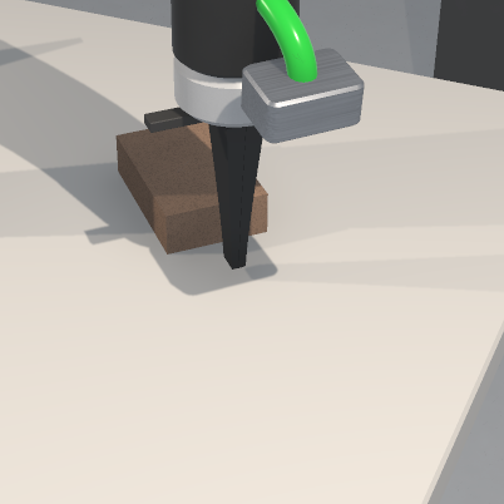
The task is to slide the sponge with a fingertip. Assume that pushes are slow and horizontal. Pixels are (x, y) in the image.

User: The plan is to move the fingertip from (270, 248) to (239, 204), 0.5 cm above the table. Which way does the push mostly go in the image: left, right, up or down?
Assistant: up

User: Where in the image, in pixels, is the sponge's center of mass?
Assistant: (189, 182)

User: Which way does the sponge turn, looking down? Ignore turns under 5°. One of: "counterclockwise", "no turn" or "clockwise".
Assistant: counterclockwise
